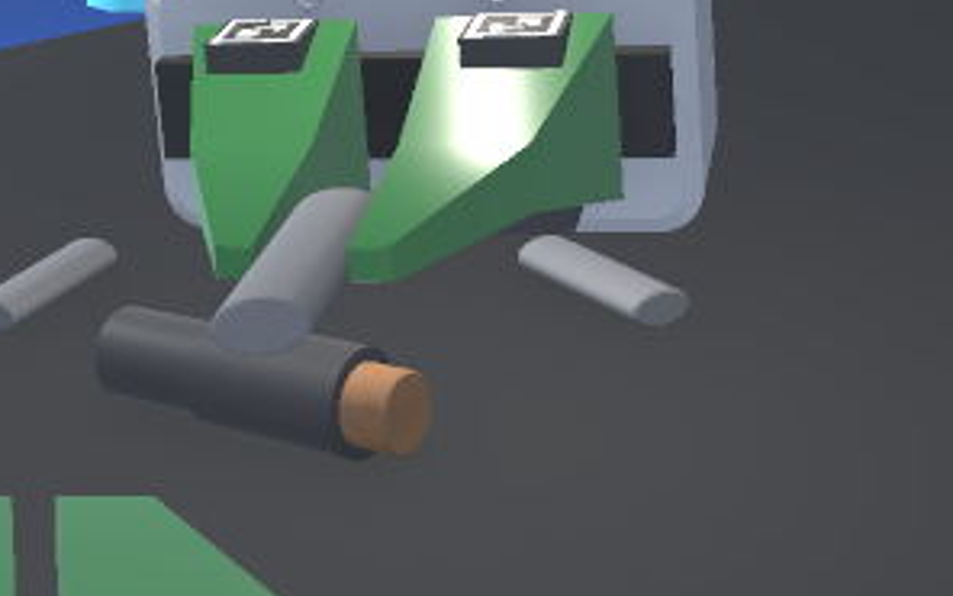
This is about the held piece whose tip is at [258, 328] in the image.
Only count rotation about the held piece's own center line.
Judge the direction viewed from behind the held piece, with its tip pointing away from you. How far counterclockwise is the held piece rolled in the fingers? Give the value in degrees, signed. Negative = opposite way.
-9
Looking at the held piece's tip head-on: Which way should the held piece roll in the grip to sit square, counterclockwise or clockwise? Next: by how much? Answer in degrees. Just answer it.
Clockwise, 9°
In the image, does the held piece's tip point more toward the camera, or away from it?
Toward
